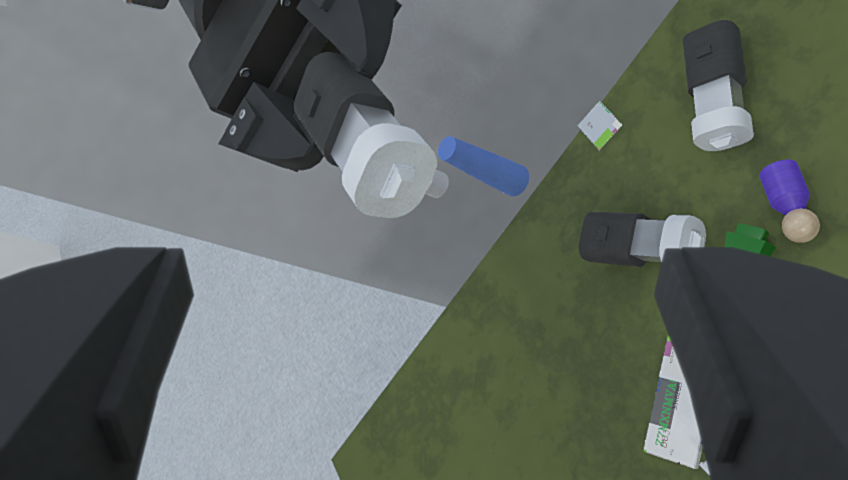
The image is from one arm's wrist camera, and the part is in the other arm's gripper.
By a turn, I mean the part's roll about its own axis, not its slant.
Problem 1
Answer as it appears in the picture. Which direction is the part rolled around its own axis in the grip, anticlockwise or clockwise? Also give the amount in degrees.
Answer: anticlockwise, 12 deg

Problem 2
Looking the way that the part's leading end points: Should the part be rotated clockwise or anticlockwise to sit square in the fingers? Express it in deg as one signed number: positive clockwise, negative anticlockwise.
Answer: -12

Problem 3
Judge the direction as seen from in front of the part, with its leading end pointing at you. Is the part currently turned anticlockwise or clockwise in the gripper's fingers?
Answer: anticlockwise
